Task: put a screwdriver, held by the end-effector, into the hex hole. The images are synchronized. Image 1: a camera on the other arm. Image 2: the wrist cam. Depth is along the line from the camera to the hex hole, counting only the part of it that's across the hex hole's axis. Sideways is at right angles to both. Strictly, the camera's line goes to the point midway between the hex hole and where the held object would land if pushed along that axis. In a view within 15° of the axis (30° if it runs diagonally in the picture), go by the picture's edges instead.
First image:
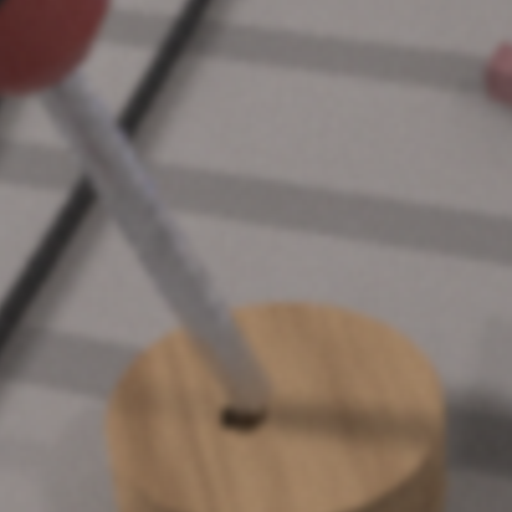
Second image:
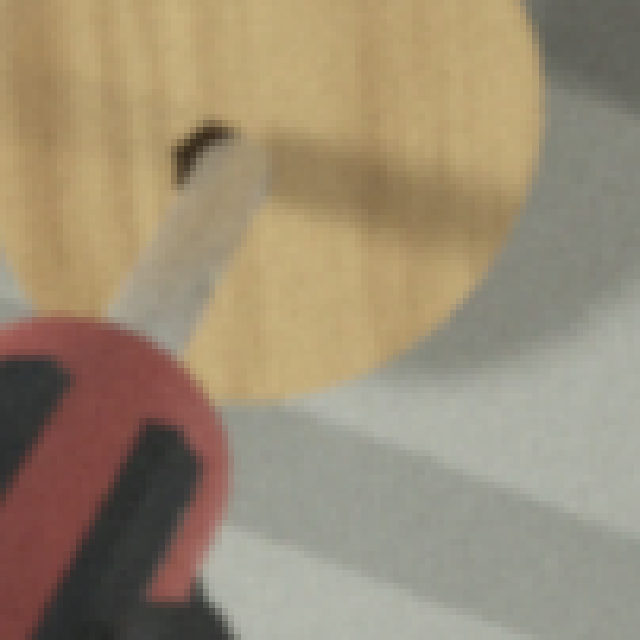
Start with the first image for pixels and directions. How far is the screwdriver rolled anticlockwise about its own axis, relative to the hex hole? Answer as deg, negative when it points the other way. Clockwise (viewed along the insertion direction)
-11

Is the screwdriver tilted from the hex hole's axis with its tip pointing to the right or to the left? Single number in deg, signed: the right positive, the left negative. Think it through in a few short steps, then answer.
Tip at (254, 398)
30 mm back along its center line: (105, 156)
If it were straight, that would be at (225, 122)
The difference has a component of 124.1 px to the left
At about 12.06 px/mm, that's 124.1 / 12.06 = 10.3 mm
Its back end leans asin(10.3 / 30) = 20° that way, so its tip points to the right
Answer: 20

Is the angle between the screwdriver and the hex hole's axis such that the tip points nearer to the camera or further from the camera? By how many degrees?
further, 1°

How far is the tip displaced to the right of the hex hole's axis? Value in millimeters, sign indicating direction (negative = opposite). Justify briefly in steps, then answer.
Tip at (254, 398), hex hole at (243, 416)
Gap along the axis ≈ 1.8 mm
Pushed straight in, it lands at (256, 413)
Its miss has a component of 12.7 px to the right
Scale that way ≈ 10.94 px/mm
Offset = 12.7 / 10.94 = 1.2 mm
Answer: 1.2
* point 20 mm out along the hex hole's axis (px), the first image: (224, 239)
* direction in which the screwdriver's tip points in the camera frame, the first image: [0.41, 0.73, 0.55]
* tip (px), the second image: (238, 169)
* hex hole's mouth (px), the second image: (211, 162)
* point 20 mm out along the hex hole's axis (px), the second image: (278, 277)
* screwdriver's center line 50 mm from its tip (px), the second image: (37, 524)
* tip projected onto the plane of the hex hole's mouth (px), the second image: (232, 159)
